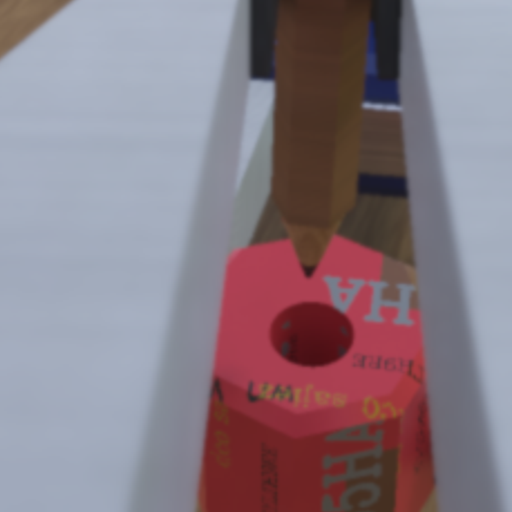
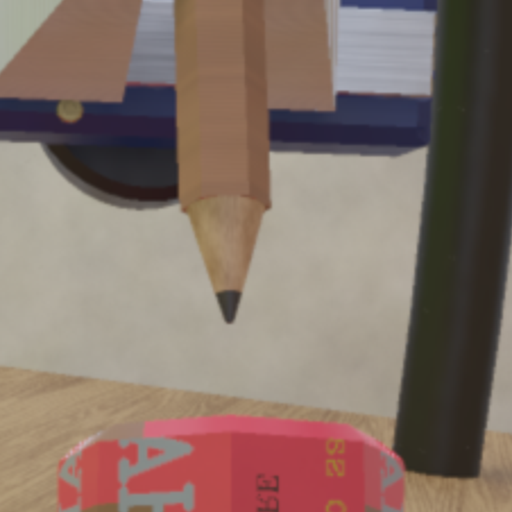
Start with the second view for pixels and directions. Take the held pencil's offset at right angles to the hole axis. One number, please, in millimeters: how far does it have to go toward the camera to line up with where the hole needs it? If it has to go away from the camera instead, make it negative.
+3.8 mm
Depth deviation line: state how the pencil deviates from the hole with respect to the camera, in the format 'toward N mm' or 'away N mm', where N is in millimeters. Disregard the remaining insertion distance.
away 3.8 mm
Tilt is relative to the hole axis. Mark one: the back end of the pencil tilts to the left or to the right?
left
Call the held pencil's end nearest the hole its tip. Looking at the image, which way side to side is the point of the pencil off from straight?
Right
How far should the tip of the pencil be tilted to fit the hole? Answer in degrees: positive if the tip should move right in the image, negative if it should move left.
-1.9°
